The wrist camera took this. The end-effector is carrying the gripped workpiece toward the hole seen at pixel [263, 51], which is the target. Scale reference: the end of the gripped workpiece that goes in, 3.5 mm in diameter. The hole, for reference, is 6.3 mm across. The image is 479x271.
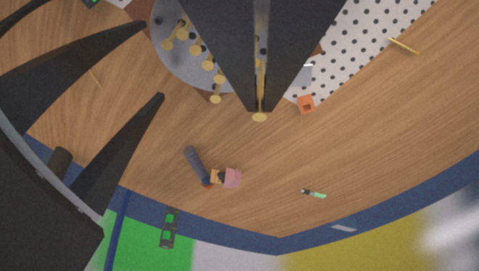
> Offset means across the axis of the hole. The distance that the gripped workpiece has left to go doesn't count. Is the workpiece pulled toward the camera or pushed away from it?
pulled
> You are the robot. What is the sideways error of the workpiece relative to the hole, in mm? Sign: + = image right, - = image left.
-1.1 mm
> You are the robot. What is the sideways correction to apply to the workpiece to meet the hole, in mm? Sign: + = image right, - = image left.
+1.1 mm
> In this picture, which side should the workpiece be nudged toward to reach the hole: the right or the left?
It should be nudged toward the right.
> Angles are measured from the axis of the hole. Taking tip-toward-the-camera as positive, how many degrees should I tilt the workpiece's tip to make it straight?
-6 degrees
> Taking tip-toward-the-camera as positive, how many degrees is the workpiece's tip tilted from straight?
6 degrees
